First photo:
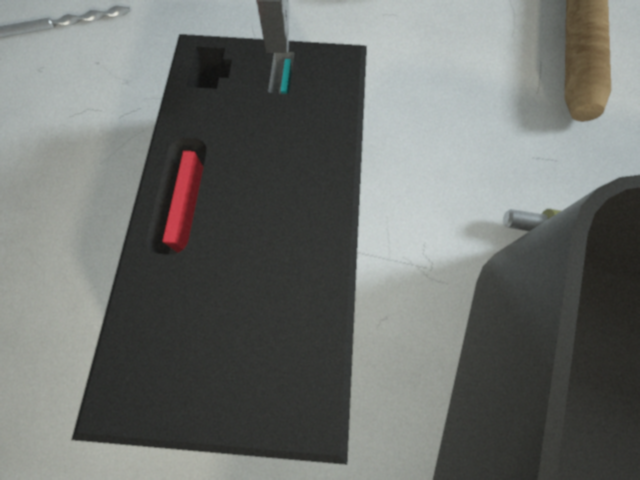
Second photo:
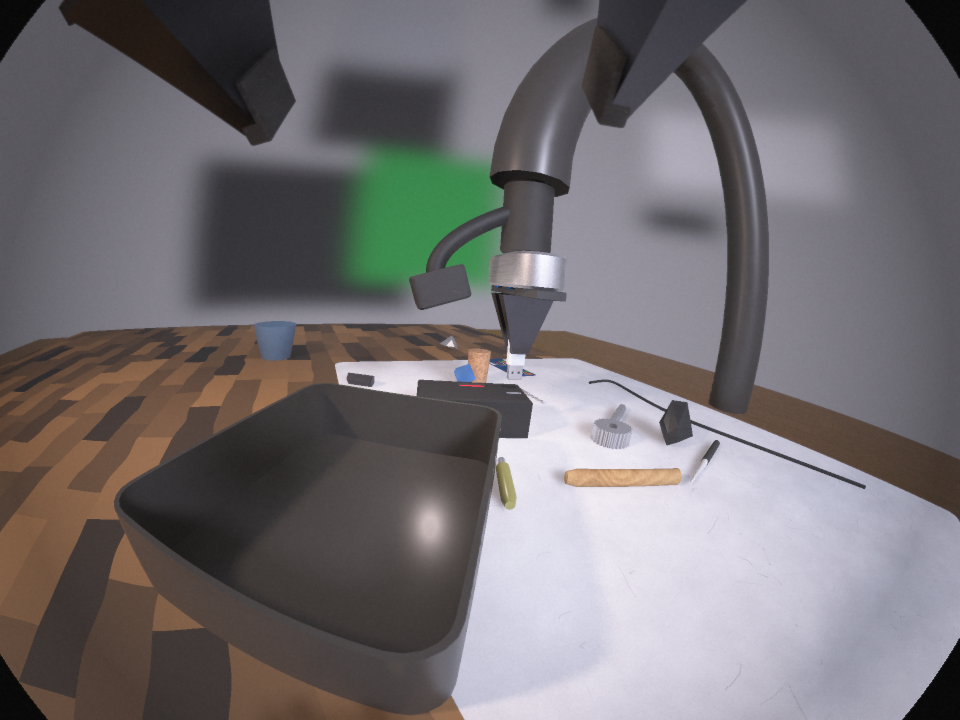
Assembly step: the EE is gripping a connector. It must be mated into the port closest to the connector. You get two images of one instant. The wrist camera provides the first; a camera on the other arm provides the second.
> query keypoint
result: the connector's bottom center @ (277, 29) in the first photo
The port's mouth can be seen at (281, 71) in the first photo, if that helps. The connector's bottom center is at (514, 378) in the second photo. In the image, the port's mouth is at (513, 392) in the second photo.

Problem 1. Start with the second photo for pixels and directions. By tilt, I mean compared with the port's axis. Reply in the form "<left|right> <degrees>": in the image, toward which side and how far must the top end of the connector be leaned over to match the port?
right 2

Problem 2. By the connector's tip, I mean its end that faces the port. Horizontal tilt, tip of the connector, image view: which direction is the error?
Right

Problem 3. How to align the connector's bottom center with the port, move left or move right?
right

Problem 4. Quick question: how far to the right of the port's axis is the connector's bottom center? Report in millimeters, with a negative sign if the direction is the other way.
-1.1

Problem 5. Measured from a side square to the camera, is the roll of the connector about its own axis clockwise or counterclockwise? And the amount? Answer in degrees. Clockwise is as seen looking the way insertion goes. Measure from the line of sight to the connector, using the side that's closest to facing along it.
Hard to tell from this view: probably between 9° counterclockwise and 41° counterclockwise. A closer look or another angle would help.

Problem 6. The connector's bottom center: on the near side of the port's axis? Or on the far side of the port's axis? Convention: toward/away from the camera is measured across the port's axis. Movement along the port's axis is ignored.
near side

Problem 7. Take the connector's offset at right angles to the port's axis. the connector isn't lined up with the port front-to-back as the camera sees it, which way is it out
forward, toward the camera

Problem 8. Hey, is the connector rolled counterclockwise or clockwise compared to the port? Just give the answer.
counterclockwise

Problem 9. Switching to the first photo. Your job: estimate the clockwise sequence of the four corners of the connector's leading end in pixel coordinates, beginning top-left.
(268, 7), (289, 7), (288, 53), (265, 53)

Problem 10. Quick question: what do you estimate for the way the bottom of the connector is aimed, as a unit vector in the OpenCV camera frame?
[0.00, 0.30, 0.96]

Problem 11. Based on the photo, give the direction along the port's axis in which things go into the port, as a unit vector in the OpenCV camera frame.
[0.00, 0.32, 0.95]

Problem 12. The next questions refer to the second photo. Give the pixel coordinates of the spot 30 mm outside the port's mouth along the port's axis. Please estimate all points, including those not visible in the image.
(517, 358)

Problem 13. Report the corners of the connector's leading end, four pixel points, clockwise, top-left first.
(506, 377), (520, 377), (521, 379), (508, 379)

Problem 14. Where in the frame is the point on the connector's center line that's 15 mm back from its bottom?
(515, 360)

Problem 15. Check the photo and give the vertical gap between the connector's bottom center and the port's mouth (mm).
12.6 mm

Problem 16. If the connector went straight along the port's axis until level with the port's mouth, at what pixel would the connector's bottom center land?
(512, 393)

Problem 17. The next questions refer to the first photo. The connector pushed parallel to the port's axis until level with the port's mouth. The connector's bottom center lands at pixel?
(283, 76)
